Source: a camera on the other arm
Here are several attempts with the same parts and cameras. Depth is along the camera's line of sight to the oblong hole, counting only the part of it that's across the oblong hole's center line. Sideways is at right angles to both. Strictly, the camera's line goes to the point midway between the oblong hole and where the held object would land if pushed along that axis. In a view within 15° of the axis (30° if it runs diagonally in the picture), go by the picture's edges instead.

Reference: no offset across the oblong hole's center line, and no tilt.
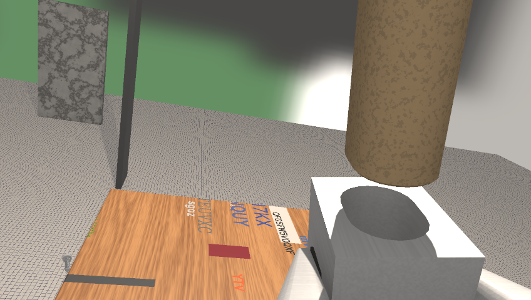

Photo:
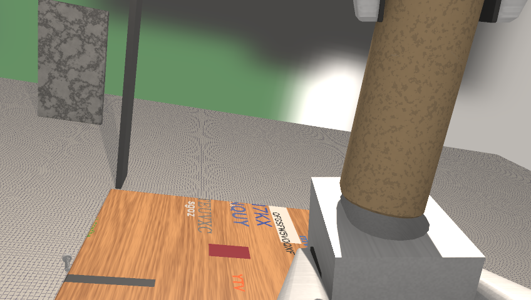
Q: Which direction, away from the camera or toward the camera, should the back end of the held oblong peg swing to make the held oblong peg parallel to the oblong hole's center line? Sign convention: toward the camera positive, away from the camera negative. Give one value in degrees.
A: +12
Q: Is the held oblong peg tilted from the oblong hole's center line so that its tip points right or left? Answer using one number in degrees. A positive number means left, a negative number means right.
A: +6
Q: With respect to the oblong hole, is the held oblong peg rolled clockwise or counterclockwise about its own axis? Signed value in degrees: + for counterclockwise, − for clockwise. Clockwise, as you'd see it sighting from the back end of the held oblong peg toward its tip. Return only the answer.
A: -10
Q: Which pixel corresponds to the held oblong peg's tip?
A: (378, 197)
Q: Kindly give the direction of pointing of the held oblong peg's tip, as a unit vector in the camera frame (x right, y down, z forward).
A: [-0.17, 0.96, 0.21]

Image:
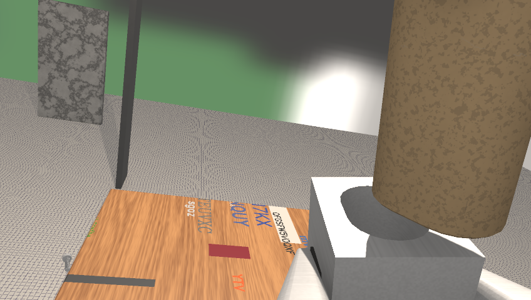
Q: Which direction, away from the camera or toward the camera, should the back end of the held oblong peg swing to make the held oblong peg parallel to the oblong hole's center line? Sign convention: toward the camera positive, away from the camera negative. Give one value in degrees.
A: -1
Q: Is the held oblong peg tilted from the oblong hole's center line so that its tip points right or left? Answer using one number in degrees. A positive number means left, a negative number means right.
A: 0
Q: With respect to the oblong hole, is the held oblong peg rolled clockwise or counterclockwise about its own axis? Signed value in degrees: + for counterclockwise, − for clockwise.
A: +37
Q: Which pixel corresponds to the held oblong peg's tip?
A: (432, 205)
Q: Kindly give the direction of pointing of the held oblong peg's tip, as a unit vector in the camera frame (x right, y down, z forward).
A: [0.01, 0.93, 0.38]

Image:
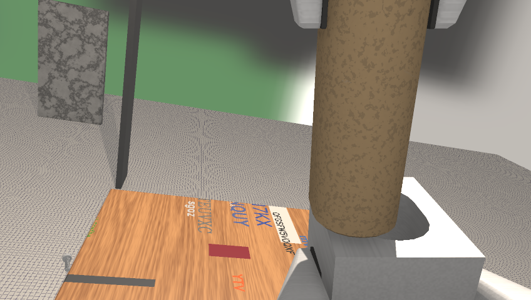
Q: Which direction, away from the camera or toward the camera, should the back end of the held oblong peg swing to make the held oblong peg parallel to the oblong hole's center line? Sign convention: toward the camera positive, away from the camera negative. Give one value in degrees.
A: 0
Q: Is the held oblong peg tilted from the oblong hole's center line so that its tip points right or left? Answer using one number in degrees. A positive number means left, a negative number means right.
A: 0
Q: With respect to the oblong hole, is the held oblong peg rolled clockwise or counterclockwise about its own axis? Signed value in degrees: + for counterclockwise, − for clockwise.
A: 0
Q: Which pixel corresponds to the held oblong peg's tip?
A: (349, 207)
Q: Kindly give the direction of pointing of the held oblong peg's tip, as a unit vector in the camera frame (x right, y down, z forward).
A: [0.00, 0.93, 0.36]

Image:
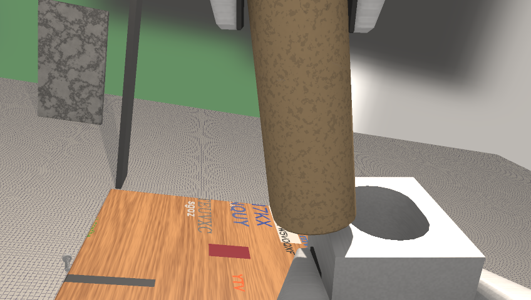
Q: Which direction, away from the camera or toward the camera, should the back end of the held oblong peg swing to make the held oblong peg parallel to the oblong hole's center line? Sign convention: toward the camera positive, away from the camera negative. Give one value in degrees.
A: +4
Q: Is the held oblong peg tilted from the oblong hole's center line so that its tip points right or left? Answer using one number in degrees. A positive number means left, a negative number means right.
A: -7
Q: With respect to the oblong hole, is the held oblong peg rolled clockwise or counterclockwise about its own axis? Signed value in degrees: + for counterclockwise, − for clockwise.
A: +5
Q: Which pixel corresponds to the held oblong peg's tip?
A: (310, 209)
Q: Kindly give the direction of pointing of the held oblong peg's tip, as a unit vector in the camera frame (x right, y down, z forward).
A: [0.11, 0.96, 0.27]

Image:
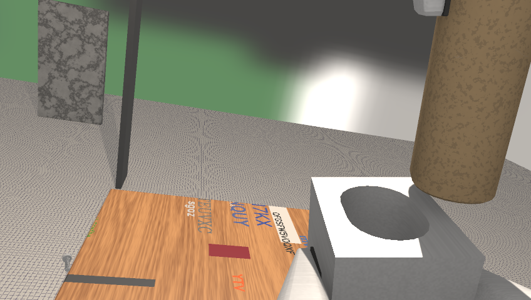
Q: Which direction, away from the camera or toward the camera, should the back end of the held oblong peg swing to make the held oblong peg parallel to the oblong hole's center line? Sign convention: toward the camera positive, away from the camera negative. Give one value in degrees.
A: +3
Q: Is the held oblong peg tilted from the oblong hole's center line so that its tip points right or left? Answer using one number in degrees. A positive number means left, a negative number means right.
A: +1
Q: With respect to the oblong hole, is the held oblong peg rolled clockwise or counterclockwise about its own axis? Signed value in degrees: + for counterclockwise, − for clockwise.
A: -16
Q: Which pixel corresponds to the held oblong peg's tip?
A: (448, 182)
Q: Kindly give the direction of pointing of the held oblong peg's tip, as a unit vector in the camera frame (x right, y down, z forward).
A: [-0.03, 0.94, 0.33]
